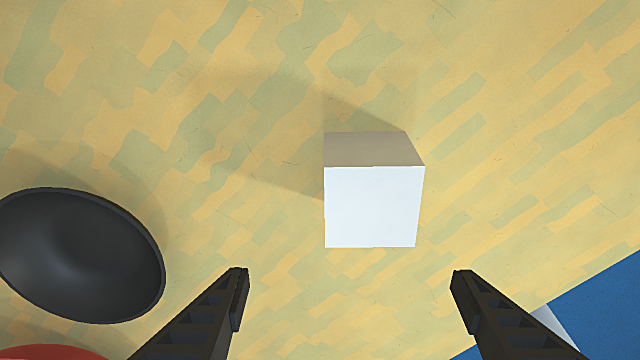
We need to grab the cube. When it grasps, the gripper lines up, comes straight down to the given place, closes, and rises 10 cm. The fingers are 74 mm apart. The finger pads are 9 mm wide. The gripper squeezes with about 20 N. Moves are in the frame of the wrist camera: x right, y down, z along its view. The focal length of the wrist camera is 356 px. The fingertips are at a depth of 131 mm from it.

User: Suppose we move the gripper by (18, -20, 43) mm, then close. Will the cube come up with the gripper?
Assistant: No

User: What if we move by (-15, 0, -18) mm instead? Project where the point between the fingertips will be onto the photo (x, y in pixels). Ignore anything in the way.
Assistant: (307, 293)

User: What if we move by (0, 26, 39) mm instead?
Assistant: (343, 310)

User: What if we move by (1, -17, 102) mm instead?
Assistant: (337, 208)
